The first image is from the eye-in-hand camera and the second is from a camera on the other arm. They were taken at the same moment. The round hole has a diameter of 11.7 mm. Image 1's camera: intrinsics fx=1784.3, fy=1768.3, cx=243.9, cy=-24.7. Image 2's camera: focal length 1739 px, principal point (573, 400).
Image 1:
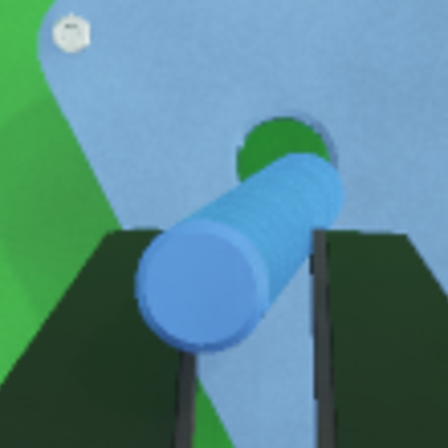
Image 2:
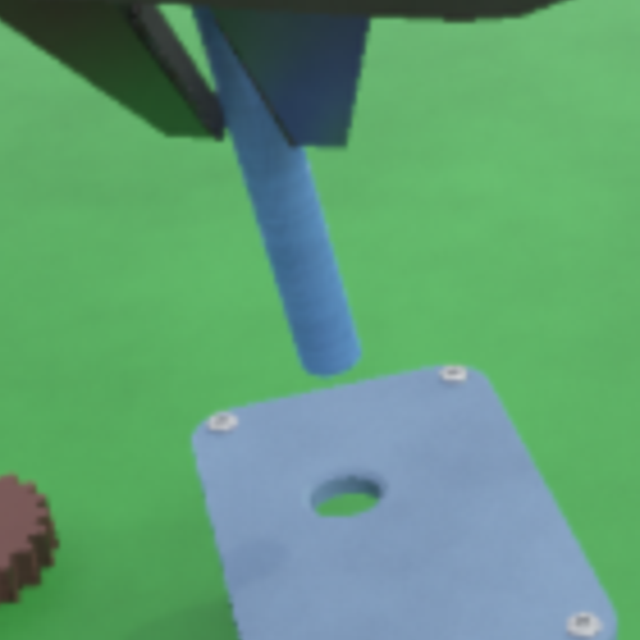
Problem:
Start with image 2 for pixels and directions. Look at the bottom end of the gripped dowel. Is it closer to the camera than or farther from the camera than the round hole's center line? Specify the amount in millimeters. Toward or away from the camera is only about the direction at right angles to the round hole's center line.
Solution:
closer, 6 mm

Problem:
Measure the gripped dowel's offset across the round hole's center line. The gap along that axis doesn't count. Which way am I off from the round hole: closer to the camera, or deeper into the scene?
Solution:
Closer to the camera.

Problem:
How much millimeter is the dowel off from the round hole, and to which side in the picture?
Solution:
1 mm to the right

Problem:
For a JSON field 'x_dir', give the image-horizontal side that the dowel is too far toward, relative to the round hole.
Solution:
right

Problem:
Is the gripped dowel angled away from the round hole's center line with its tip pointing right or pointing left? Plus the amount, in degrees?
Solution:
right, 6°

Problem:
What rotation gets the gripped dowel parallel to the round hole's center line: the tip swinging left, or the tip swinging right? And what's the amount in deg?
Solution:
left, 6°

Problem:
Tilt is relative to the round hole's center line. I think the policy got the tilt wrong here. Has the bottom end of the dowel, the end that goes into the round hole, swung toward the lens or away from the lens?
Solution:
away

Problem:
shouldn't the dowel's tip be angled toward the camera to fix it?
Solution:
yes

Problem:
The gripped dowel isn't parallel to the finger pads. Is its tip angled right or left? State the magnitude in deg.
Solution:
right, 7°
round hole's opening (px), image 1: (282, 162)
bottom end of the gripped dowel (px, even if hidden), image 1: (302, 194)
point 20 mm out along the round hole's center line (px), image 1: (276, 153)
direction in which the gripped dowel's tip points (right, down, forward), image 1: [0.13, 0.03, 0.99]
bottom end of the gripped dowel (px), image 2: (331, 360)
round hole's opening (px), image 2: (344, 492)
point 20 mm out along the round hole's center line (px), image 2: (328, 385)
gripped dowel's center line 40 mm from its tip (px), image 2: (262, 126)
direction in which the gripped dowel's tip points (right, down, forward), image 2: [0.15, 0.77, 0.62]
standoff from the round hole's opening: 28 mm
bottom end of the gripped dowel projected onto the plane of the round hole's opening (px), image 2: (354, 511)
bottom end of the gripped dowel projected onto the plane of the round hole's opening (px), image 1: (307, 202)
